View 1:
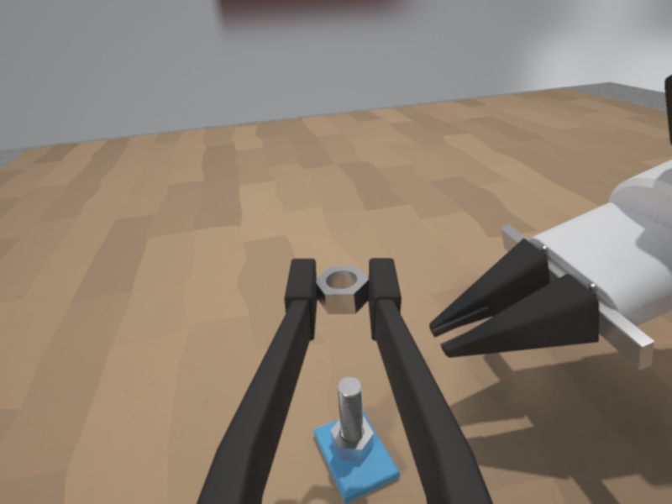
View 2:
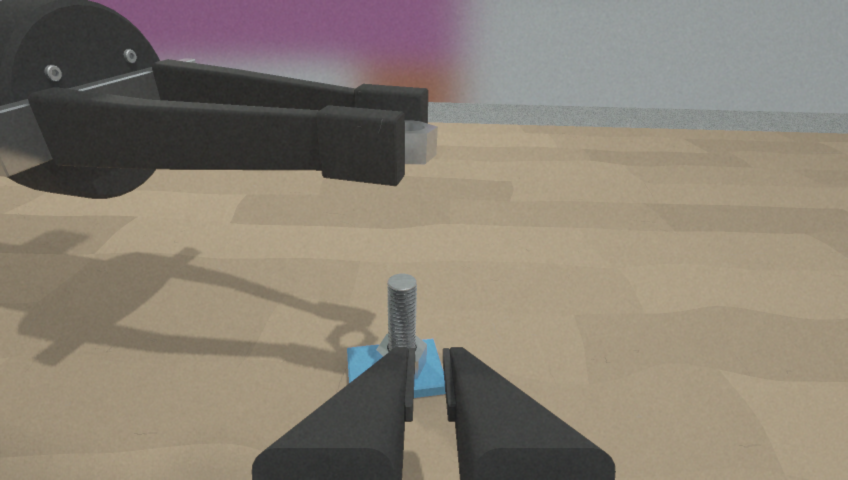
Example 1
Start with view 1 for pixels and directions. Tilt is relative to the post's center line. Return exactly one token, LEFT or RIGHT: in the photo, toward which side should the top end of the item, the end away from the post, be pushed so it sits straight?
RIGHT
